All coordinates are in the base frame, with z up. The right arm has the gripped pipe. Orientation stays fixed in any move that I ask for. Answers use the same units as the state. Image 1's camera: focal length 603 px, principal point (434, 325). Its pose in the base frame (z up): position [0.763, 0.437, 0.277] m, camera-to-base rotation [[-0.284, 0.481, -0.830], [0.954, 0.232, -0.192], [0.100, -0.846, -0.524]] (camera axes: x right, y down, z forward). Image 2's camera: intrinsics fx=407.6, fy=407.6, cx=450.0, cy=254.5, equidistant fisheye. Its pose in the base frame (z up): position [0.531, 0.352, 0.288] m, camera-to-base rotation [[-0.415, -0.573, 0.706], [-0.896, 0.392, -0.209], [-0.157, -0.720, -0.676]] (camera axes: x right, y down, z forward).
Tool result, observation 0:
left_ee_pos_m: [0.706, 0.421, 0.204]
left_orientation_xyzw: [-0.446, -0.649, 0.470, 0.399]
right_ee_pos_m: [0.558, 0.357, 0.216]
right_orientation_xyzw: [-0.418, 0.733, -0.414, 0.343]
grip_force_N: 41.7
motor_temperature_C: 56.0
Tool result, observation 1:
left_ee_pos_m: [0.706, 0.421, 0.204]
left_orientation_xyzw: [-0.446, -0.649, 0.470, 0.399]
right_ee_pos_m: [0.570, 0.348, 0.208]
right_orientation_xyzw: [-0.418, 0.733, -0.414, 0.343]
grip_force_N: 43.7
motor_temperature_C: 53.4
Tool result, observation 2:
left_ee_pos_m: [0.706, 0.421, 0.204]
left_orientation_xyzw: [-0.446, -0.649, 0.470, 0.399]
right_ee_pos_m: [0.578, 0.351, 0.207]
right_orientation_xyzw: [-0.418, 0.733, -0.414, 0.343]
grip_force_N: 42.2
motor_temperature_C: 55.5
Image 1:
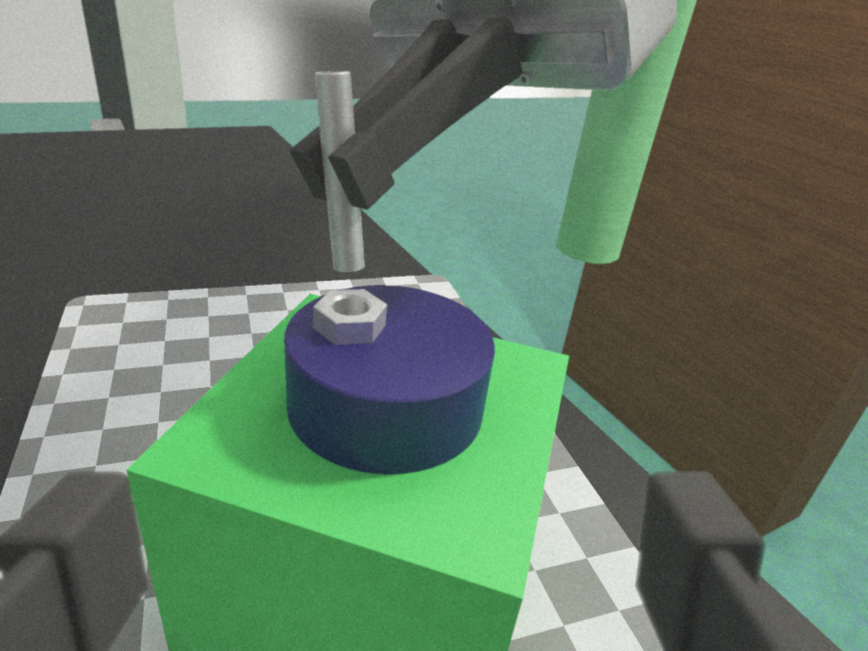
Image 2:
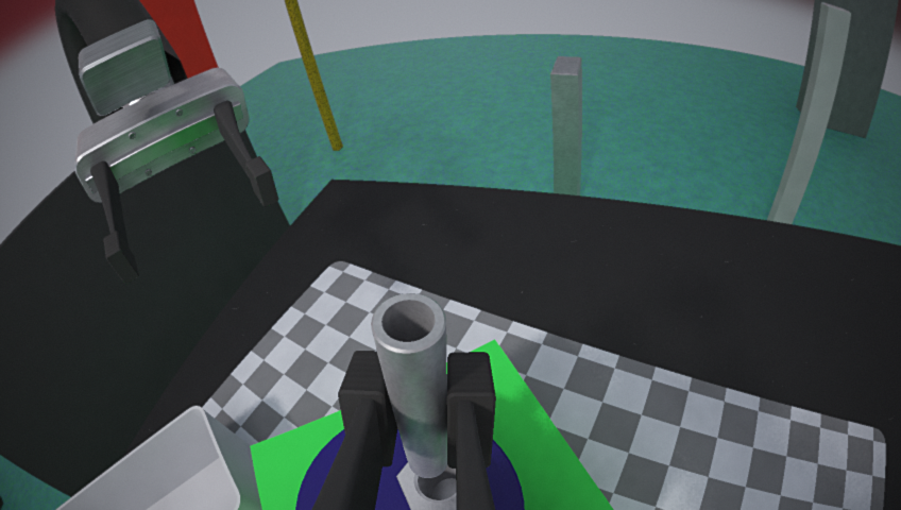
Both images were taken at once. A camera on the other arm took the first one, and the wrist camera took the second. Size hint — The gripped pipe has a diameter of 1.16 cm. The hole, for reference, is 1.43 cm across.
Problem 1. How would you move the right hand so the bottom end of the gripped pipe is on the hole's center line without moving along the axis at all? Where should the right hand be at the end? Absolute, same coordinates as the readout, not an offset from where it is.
[0.577, 0.352, 0.207]
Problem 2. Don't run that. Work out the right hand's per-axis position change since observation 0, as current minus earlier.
[0.020, -0.006, -0.009]
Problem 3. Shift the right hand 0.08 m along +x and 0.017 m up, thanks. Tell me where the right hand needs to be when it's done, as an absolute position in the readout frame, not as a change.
[0.658, 0.351, 0.224]
